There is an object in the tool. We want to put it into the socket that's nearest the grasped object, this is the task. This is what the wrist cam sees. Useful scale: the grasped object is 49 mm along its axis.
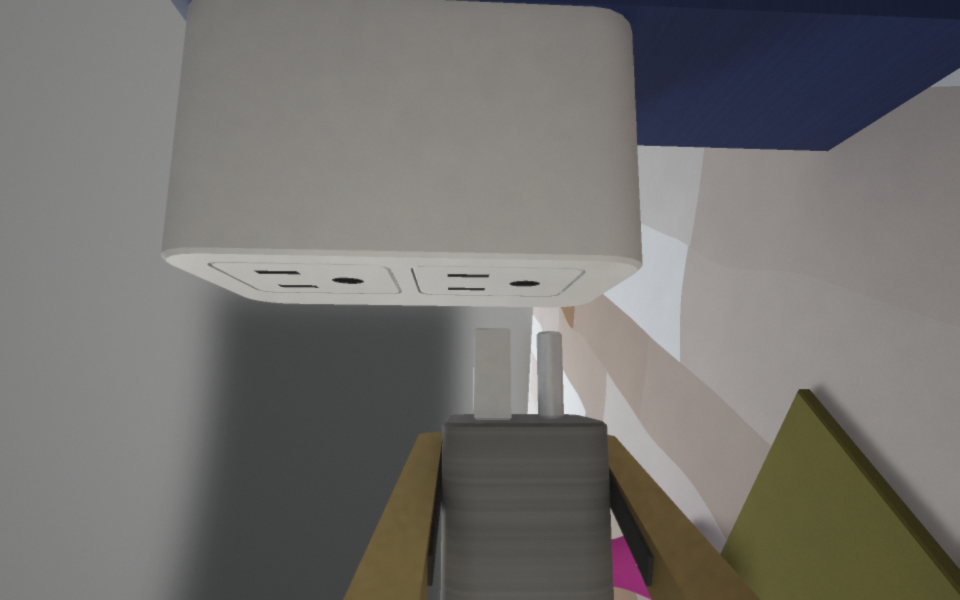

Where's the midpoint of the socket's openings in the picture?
(494, 283)
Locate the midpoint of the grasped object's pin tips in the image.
(518, 332)
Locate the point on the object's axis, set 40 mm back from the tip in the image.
(520, 558)
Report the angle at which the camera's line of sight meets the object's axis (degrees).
84°
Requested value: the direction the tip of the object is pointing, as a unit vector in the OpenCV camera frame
[0.00, -0.99, 0.16]
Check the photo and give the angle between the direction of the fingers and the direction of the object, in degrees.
71°
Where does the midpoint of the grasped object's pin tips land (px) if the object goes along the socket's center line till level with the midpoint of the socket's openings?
(517, 283)
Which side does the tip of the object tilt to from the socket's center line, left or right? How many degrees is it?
0°
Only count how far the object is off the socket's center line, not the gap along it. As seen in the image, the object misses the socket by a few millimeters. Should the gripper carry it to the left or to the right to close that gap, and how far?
To the left, 4.5 mm
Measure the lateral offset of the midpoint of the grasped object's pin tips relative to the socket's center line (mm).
4.5 mm
